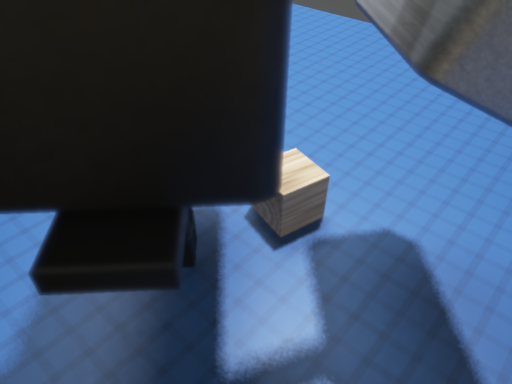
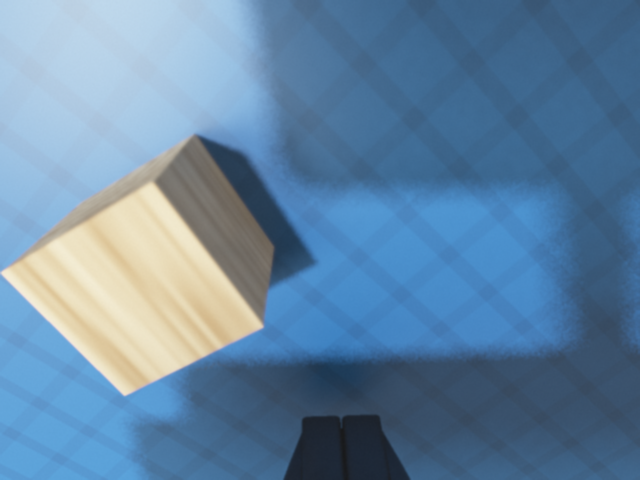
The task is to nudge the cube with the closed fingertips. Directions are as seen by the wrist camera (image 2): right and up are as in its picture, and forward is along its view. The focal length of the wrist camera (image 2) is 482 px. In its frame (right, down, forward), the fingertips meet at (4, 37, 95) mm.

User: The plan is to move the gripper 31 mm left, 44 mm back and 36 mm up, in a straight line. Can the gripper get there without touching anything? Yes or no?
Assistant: No

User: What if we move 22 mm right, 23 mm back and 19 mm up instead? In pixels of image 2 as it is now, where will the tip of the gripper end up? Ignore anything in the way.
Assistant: (497, 361)

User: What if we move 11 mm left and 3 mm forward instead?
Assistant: (286, 419)
